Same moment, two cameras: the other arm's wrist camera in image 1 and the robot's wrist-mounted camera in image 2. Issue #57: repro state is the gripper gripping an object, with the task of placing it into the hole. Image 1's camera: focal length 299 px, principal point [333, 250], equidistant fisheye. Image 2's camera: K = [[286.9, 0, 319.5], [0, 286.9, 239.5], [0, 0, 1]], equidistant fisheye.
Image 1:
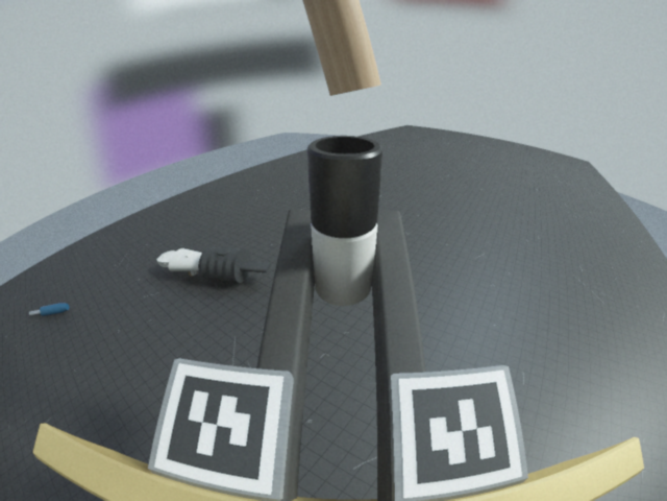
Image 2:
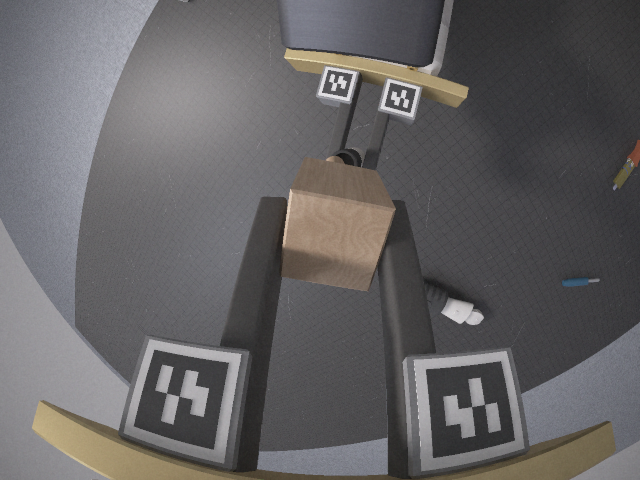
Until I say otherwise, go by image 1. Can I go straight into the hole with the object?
Not yet. Tilt the object's rear end 14.2° to the right and 4.9° toward the viewer, pivoting on its tip. Move the object 1.5 mm to the left. Then guide it straight in.
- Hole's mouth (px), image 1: [344, 144]
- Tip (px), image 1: [355, 89]
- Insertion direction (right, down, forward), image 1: [0.01, 0.79, 0.61]
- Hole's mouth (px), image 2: [342, 164]
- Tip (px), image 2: [334, 165]
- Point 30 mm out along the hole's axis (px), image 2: [323, 173]
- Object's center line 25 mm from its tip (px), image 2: [334, 186]
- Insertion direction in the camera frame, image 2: [0.27, -0.34, 0.90]
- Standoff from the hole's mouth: 8.5 mm
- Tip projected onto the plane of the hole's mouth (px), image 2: [339, 163]
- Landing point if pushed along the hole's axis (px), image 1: [354, 144]
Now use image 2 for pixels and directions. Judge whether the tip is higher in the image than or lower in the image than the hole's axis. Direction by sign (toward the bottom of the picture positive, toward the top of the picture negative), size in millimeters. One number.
-0.1
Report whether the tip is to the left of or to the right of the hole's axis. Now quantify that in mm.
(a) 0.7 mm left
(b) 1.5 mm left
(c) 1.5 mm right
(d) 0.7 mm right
b
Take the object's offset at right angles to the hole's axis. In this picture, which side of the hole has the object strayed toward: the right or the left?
It has strayed toward the left.
